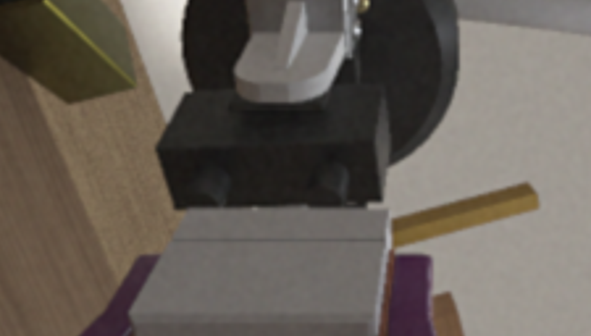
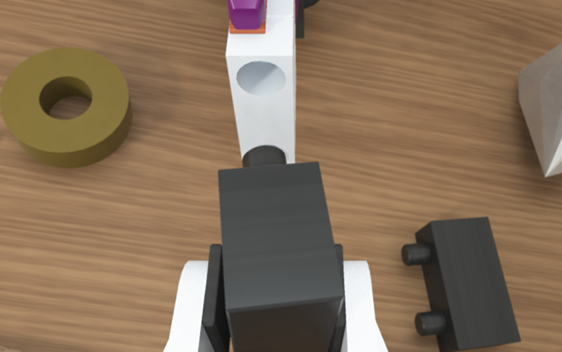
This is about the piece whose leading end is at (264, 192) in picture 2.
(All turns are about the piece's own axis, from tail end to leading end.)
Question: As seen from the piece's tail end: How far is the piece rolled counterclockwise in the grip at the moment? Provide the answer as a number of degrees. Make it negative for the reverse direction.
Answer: -3
